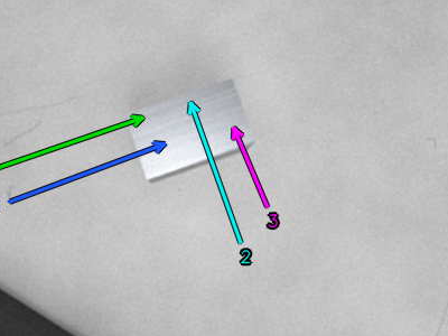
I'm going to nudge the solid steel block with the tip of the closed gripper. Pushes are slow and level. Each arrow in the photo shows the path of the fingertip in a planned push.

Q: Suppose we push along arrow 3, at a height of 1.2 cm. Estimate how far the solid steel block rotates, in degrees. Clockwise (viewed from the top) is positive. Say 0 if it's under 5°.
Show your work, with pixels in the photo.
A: The push goes from [267, 206] to [234, 128].
In the photo, it goes mostly up.
The center of mass is at [189, 133].
The push's line passes right of the center of mass.
Pushing up, right of the center of mass, turns it counterclockwise.
Answer: -24
